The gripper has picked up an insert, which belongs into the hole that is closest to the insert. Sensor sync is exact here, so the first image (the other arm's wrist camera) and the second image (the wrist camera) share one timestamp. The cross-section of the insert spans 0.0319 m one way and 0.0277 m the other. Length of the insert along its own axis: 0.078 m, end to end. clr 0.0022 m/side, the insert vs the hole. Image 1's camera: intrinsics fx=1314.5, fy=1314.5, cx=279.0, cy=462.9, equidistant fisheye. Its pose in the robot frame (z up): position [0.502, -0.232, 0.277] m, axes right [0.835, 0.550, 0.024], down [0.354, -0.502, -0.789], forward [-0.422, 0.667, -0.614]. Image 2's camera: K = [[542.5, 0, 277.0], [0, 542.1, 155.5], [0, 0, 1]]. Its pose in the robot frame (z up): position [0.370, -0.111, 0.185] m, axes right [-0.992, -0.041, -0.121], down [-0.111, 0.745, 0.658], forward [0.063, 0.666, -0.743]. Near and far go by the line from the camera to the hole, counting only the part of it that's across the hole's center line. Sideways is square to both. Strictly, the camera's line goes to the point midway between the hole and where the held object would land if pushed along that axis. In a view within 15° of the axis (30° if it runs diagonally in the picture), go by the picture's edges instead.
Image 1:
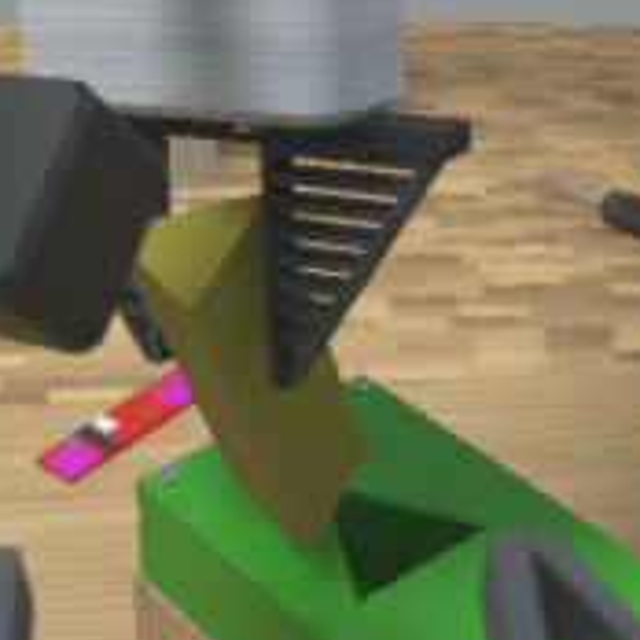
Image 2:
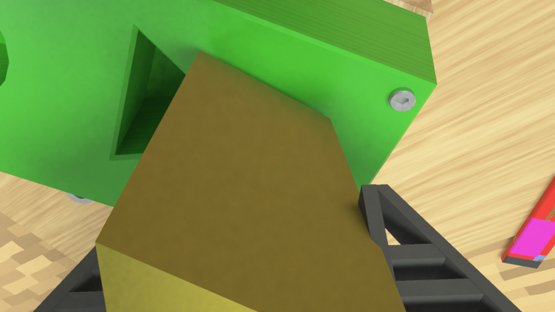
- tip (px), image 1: (301, 495)
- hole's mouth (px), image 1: (389, 534)
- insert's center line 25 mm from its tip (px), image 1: (270, 425)
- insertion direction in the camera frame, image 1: [-0.02, 0.79, 0.61]
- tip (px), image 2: (247, 120)
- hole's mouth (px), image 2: (170, 117)
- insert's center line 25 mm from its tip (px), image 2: (243, 164)
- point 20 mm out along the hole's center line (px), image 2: (145, 174)
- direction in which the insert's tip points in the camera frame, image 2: [-0.03, -0.37, 0.93]
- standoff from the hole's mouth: 6 mm
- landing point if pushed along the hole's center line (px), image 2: (251, 104)
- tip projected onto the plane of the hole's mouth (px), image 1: (300, 516)
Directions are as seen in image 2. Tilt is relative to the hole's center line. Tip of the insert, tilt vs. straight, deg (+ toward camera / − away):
-21°
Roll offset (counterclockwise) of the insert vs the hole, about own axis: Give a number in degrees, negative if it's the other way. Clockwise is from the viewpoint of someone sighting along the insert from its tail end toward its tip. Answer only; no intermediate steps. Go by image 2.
21
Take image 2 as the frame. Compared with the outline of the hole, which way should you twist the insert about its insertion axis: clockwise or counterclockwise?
Twist it clockwise.
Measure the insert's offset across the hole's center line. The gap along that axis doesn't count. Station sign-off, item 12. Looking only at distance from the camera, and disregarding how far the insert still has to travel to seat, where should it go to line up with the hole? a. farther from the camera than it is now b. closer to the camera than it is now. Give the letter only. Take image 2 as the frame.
a
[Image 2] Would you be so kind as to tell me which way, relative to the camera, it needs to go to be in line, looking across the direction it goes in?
Away from the camera
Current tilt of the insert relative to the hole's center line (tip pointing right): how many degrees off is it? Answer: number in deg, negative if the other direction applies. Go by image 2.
-1
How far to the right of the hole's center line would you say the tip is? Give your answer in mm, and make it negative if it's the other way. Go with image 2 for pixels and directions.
17
